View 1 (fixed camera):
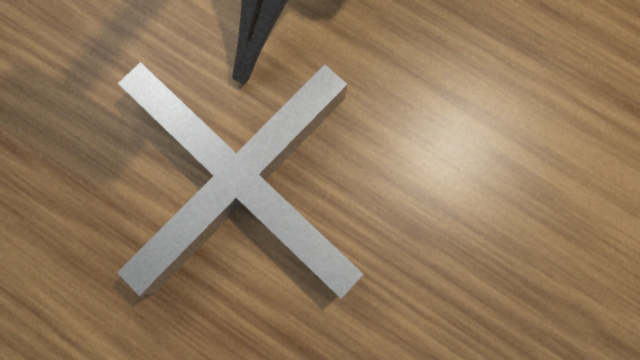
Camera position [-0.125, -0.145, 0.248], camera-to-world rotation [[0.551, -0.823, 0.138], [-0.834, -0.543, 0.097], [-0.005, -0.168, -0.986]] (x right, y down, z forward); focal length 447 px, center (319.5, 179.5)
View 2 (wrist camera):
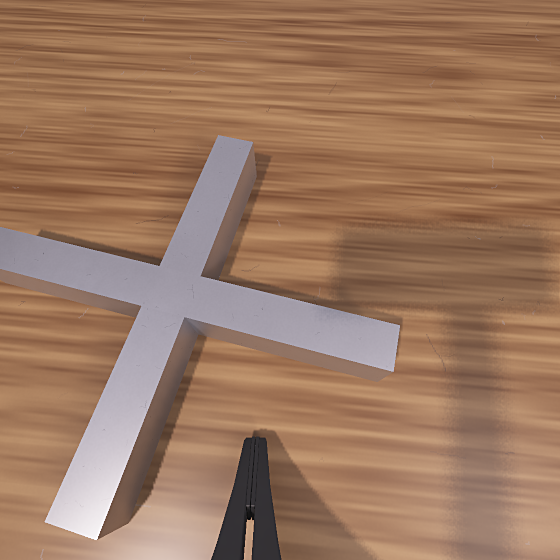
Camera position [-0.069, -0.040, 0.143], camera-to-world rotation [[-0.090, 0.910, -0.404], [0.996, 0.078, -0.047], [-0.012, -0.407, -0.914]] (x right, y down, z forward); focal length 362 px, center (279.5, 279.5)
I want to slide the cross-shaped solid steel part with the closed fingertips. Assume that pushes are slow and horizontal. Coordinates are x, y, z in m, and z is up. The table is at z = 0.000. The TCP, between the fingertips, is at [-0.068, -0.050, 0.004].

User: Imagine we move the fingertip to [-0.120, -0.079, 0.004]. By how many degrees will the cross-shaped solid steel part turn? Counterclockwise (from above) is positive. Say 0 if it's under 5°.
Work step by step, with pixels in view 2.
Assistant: The push goes from [256, 442] to [202, 296].
In view 2, it goes mostly up.
The center of mass is at [179, 301]. Projected to the push's height, it's at [184, 307].
The push's line passes right of the center of mass.
Pushing up, right of the center of mass, turns it counterclockwise.
Answer: 9
